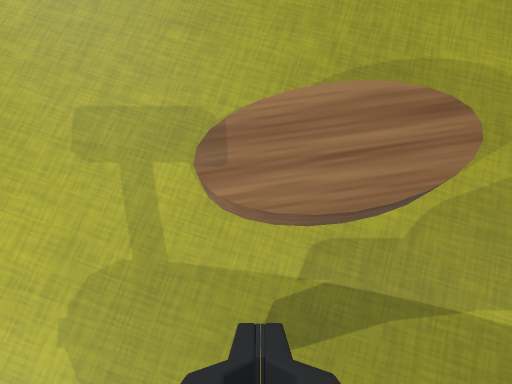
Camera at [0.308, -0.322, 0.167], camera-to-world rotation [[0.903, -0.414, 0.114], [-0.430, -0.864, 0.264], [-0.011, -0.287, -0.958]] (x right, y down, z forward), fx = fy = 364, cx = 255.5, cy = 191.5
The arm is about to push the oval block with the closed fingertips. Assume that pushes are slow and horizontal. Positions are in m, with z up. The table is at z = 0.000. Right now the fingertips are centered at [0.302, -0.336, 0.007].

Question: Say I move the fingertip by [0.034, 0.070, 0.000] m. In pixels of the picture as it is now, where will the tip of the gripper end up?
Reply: [260, 163]

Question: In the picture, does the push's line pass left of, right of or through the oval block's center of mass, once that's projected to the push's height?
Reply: Left of it

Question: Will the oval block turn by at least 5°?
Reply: Yes
